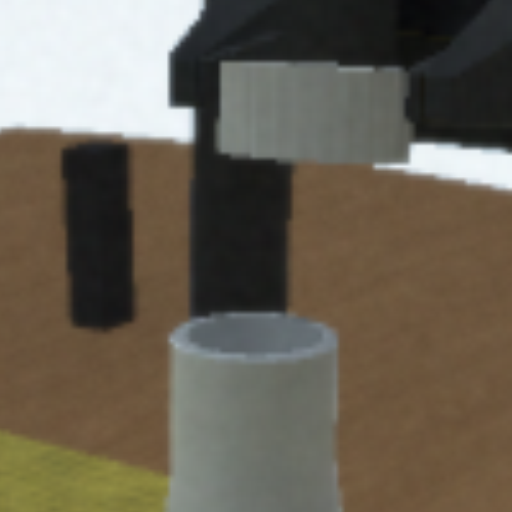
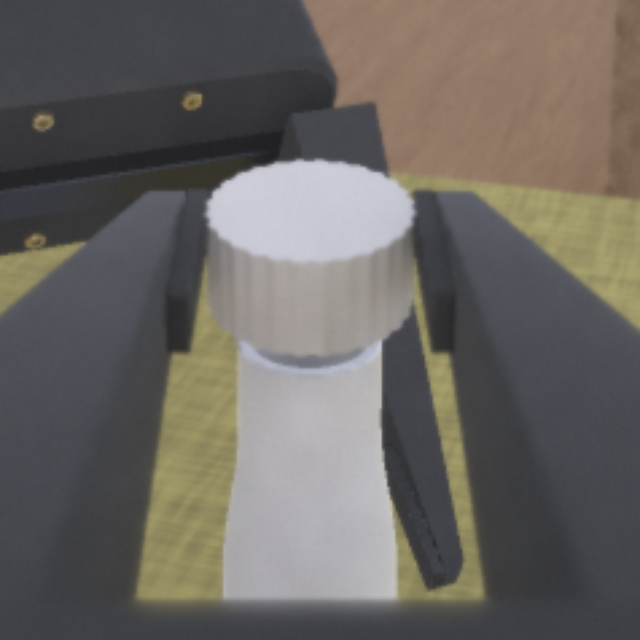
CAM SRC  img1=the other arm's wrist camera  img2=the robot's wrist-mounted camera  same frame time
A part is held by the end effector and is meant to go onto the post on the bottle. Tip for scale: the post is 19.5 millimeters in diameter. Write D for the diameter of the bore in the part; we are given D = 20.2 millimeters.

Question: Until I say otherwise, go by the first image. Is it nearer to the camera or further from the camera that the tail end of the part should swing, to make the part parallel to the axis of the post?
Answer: Nearer
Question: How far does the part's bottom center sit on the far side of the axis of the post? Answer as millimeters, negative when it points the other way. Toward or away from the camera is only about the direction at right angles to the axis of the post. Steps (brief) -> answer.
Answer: The first image: bottom at (314, 155), post at (254, 334)
The second image: bottom at (310, 297), post at (309, 339)
Let g be the gap along the axis, d the offset away from the first image's camera, and s the offset to the right in the first image
s ≈ 6.9 mm
In the first image it looks 23.6 mm out along the axis: 0.96 g + 0.29 d - 0.01 s = 23.6
In the second image it looks 4.7 mm out along the axis: 0.89 g - 0.44 d - 0.14 s = 4.7
Solving: g = 17.7 mm, d = 23.0 mm
Answer: +23.0
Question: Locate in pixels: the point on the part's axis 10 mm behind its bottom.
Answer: (317, 79)
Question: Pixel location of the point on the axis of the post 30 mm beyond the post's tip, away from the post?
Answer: (254, 84)
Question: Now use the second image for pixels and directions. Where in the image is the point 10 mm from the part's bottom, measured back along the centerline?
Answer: (310, 222)
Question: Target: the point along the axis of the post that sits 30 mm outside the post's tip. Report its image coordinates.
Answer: (309, 129)
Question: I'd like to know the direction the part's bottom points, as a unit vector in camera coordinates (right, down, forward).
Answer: [0.00, 0.93, 0.37]
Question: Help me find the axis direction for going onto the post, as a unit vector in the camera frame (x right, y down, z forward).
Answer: [0.00, 0.96, 0.27]
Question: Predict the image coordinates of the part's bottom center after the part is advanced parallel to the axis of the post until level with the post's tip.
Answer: (310, 433)
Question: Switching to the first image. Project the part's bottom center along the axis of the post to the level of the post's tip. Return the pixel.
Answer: (312, 285)
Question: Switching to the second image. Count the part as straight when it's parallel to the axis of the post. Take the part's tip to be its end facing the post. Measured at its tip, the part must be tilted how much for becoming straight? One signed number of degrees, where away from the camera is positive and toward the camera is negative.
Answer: -6°
